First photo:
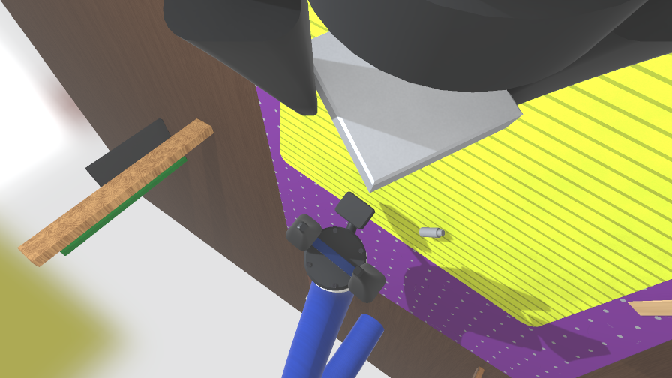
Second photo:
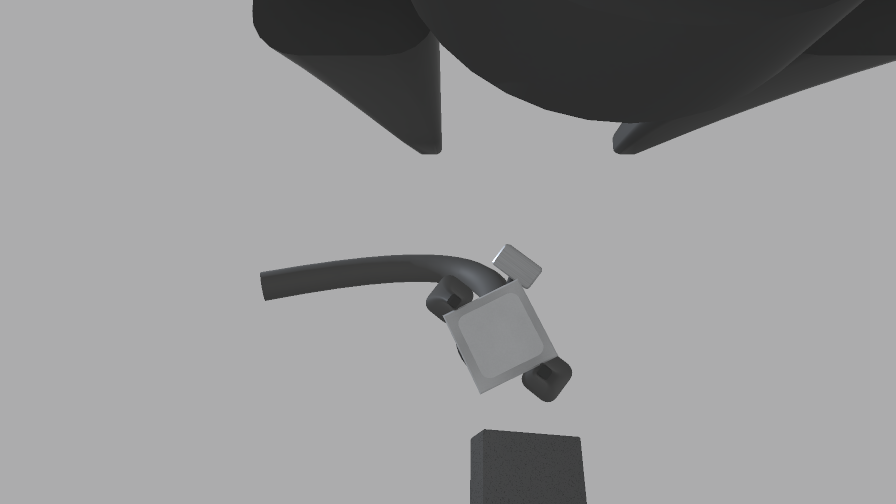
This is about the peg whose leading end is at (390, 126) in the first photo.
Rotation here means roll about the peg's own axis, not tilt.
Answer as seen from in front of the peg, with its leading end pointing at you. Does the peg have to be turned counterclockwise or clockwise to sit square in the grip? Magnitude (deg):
counterclockwise, 25.8°
